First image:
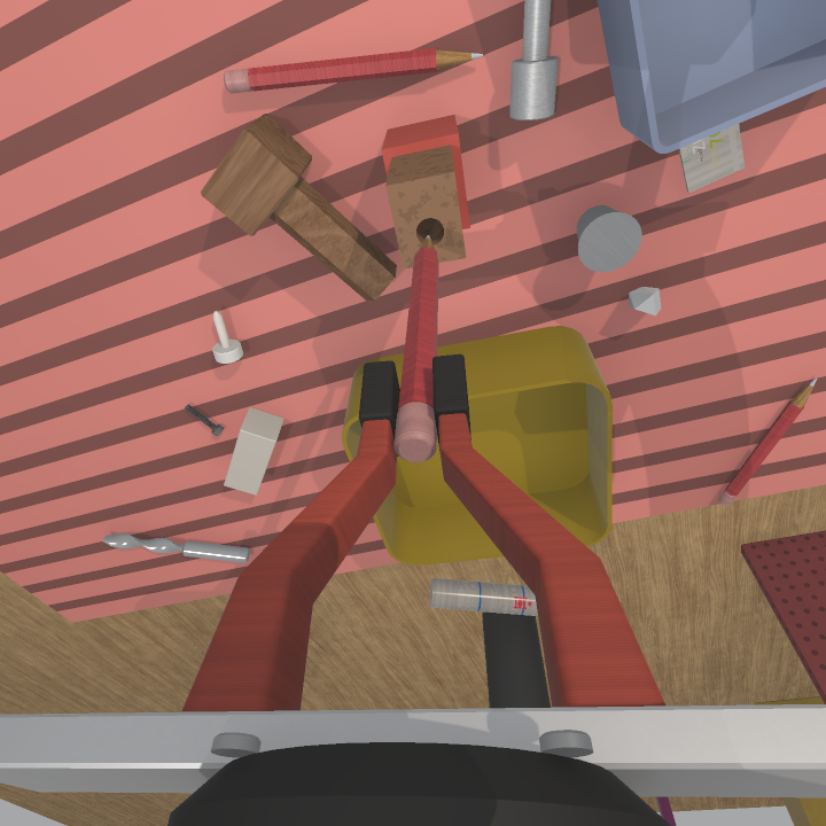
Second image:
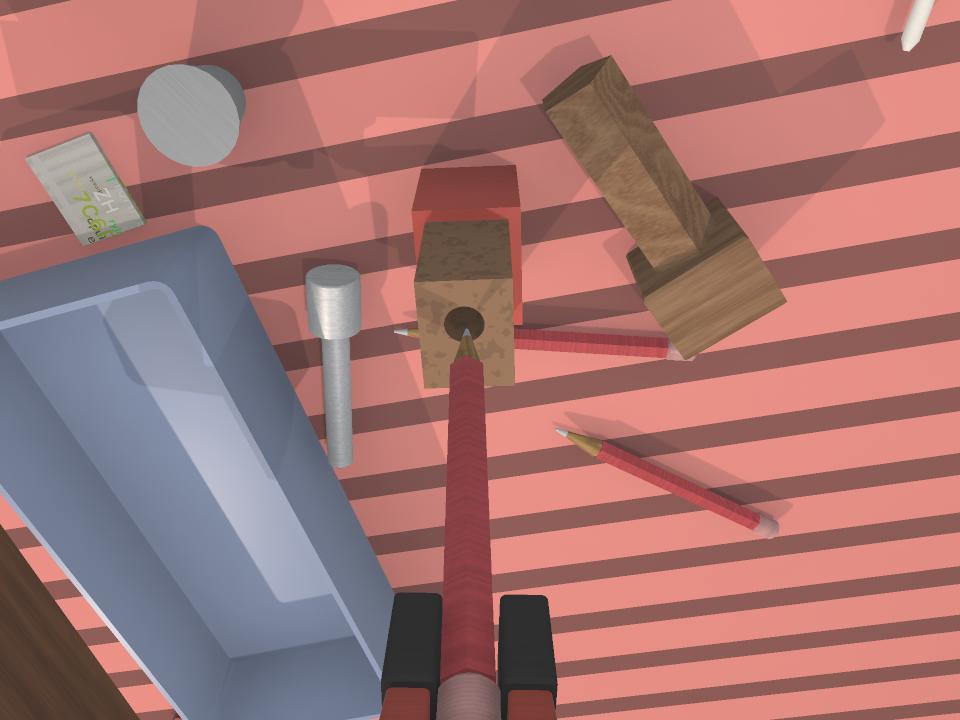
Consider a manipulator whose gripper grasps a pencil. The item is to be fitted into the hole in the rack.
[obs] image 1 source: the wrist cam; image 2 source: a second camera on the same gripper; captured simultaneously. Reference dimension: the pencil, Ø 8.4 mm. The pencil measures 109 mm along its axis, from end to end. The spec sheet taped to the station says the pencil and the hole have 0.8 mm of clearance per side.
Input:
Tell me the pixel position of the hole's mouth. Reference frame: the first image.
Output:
[430, 232]

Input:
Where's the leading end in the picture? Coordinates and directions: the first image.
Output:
[428, 236]

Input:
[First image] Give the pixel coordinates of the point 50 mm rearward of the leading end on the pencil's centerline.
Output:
[423, 304]

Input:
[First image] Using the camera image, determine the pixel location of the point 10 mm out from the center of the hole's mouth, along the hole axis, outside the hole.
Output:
[430, 242]

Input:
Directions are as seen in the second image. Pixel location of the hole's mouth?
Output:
[464, 324]

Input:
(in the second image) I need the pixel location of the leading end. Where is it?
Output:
[466, 330]

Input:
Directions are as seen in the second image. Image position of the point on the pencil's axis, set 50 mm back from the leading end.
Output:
[467, 459]

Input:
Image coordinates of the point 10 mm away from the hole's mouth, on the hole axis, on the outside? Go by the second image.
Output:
[463, 345]

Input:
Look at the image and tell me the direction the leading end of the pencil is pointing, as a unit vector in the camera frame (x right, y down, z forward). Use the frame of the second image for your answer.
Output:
[-0.02, -0.52, 0.86]

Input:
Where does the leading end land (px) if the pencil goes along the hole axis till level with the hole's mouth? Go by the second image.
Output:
[467, 323]

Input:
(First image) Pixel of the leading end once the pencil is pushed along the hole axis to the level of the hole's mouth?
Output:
[428, 232]

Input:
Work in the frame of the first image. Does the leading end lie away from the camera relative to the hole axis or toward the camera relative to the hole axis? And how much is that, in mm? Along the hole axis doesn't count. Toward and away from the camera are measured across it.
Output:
0 mm

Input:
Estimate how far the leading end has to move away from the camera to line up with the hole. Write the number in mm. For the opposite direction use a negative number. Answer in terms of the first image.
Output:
0

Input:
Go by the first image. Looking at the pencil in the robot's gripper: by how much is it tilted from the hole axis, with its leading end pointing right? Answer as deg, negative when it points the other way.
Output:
1

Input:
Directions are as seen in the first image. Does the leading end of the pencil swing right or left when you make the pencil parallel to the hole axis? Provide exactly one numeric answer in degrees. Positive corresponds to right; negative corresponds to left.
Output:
-1

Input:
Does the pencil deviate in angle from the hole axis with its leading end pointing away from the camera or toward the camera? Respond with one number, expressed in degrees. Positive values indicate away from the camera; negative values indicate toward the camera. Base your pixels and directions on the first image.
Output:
-1
